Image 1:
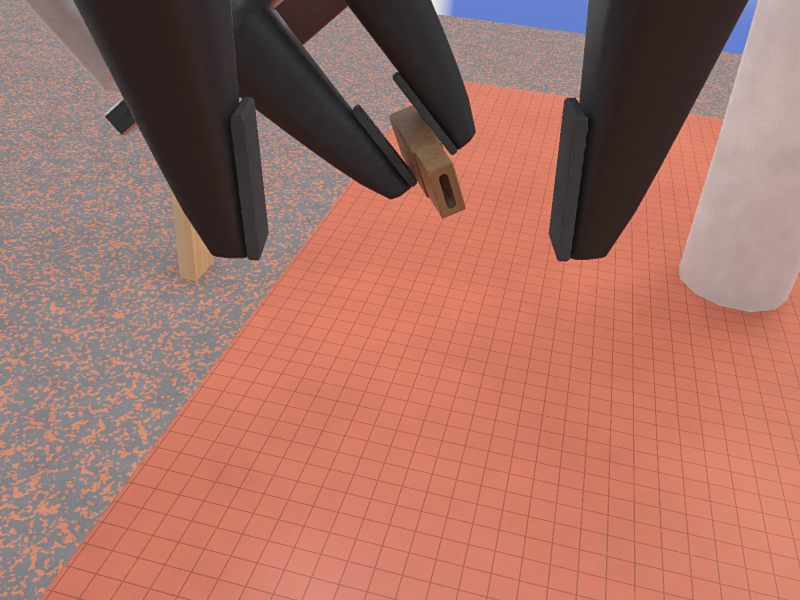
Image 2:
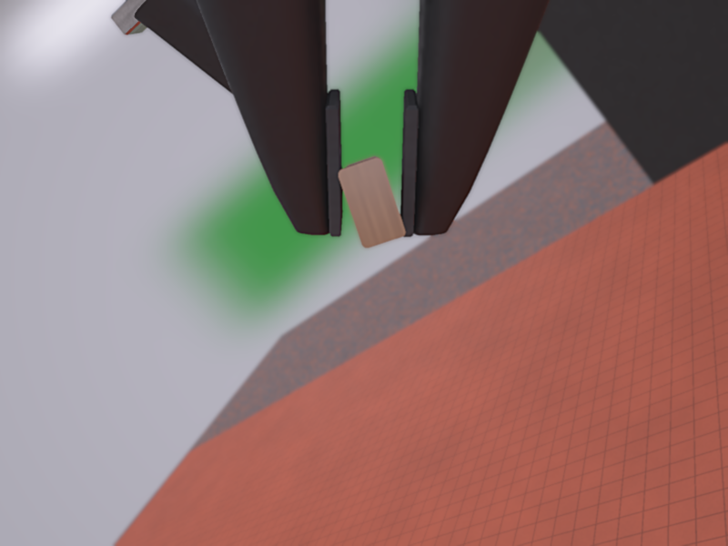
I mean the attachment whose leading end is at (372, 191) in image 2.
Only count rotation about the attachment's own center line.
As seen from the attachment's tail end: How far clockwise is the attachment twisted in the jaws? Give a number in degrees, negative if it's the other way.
-19
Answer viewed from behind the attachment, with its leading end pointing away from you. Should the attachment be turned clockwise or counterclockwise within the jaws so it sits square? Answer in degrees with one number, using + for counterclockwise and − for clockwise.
-19
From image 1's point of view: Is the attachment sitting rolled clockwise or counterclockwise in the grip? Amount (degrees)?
Clockwise, 19°
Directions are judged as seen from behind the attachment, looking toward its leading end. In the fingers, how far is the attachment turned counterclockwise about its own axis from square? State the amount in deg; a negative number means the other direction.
19
